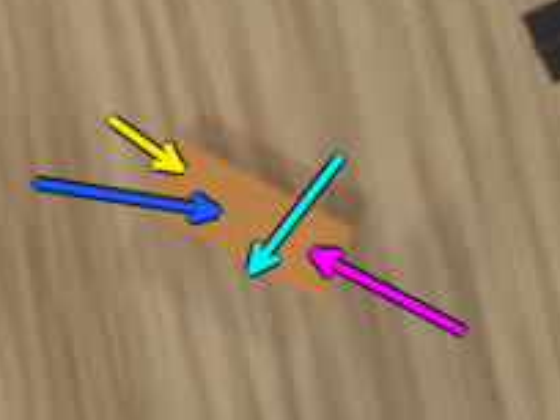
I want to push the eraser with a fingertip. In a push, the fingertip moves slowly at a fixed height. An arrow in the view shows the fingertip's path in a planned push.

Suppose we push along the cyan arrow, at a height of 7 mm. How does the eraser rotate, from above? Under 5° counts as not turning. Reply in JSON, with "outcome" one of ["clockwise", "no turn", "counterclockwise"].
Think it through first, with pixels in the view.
The push goes from (339, 158) to (252, 269).
In the view, it goes mostly down.
The center of mass is at (248, 219).
The push's line passes right of the center of mass.
Pushing down, right of the center of mass, turns it clockwise.
Answer: {"outcome": "clockwise"}
